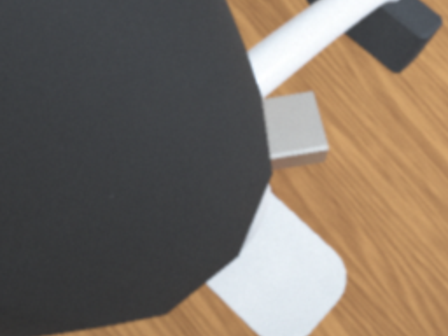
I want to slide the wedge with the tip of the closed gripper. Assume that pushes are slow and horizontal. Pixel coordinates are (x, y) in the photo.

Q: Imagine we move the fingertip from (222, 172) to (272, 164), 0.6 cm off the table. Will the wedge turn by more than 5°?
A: Yes
